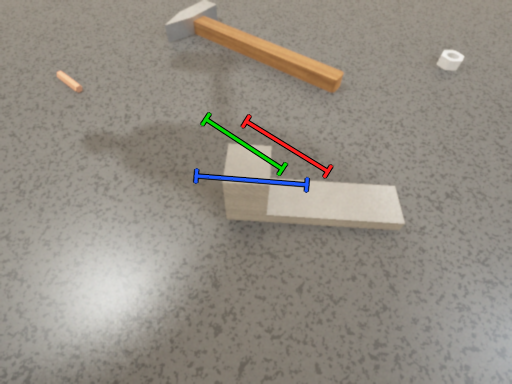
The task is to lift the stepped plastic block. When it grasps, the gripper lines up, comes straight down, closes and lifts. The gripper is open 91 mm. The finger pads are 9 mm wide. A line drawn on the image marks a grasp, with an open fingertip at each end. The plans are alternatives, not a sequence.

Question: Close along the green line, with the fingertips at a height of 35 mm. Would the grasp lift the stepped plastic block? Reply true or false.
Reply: false

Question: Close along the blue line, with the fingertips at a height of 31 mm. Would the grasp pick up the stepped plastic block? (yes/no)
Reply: yes
